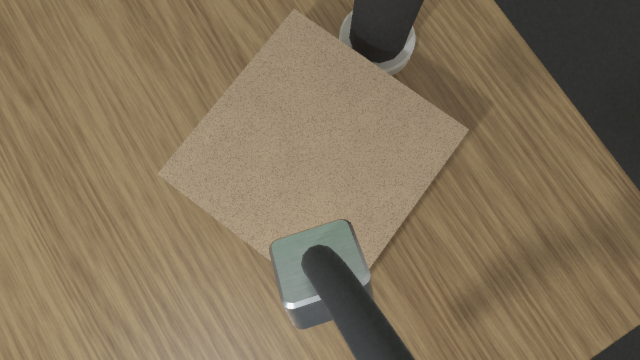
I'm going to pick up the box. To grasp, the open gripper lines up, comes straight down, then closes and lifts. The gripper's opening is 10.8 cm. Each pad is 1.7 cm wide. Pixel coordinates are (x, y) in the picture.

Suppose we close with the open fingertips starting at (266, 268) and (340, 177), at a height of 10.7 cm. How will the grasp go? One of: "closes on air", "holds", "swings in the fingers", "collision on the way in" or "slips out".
closes on air
